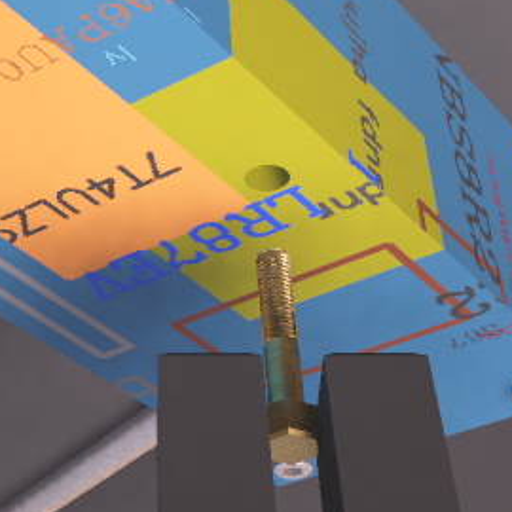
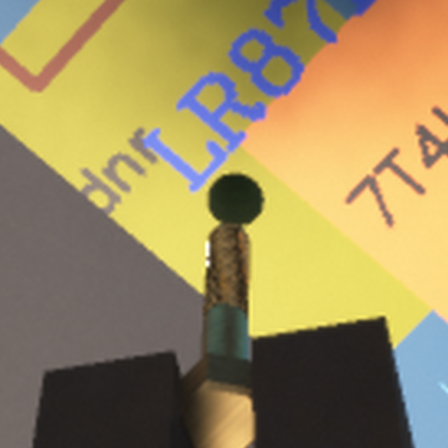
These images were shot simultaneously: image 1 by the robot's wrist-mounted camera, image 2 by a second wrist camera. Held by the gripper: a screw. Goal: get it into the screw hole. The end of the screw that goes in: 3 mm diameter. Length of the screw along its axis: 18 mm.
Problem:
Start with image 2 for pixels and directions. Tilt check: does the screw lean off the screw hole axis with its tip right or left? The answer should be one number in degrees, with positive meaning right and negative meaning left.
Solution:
-1

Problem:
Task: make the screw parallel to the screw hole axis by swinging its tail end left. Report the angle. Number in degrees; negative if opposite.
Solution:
1

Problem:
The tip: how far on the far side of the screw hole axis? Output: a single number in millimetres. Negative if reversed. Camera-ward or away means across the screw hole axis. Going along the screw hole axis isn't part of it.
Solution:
-0.9

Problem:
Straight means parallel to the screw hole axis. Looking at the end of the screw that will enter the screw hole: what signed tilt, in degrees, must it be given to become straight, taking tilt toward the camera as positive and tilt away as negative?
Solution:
-5°

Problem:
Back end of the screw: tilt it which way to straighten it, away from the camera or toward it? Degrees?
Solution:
Toward the camera, 5°
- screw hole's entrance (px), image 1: x=267, y=178
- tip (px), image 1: x=272, y=257
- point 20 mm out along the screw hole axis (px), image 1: x=284, y=385
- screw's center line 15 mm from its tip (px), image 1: x=287, y=414
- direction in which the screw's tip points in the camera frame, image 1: [0.00, -0.64, 0.77]
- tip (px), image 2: x=228, y=241
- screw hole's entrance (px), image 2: x=235, y=200
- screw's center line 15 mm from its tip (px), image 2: x=223, y=387
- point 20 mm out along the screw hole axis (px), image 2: x=224, y=355
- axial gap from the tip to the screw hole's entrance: 7.7 mm
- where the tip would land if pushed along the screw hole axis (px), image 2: x=232, y=188
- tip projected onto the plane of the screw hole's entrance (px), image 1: x=266, y=184

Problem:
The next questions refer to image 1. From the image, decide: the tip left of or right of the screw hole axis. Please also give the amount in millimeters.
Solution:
left, 0.1 mm

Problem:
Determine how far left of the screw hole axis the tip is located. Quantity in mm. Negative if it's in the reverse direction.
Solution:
0.1
